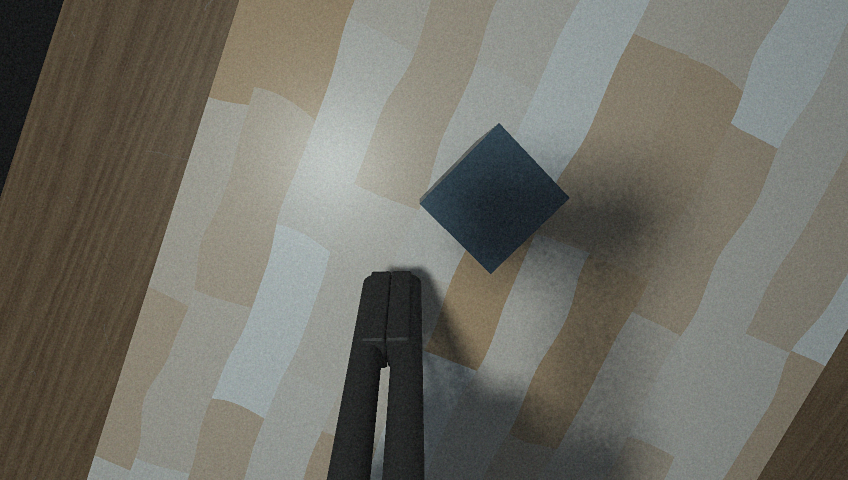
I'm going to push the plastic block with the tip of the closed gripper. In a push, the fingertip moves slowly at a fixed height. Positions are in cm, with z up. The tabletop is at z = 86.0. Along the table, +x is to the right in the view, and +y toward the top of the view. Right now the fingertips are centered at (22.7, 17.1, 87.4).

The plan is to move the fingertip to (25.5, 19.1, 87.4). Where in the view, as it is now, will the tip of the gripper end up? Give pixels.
(474, 226)

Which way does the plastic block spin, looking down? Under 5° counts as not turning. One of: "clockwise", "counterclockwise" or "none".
counterclockwise

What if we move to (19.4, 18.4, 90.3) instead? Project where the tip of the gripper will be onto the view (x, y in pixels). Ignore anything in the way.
(256, 266)

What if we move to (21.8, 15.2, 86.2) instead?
(371, 323)

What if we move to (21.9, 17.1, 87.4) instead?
(369, 284)
